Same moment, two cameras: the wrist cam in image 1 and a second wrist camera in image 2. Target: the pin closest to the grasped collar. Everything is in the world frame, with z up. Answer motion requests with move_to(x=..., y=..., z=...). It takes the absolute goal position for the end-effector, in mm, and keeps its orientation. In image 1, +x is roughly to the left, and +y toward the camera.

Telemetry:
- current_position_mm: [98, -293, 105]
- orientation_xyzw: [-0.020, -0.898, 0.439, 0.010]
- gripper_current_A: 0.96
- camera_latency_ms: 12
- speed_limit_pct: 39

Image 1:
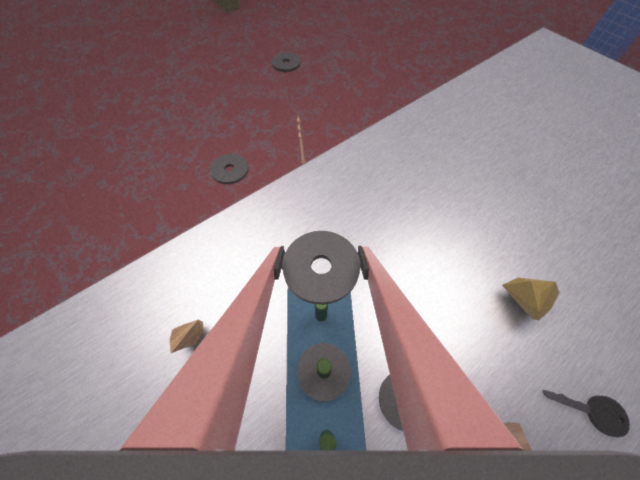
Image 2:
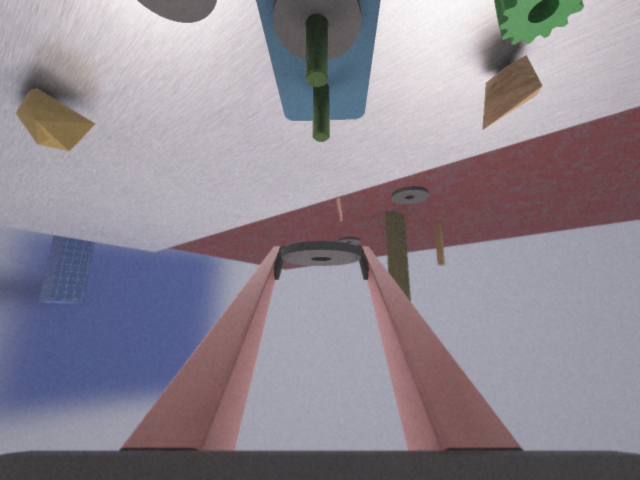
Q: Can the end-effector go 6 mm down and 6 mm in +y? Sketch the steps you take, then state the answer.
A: Now at [98, -293, 105]
Move by [0, 6, -6]
x: 98 + 0 = 98
y: -293 + 6 = -287
z: 105 - 6 = 99
So: move_to(x=98, y=-287, z=99)
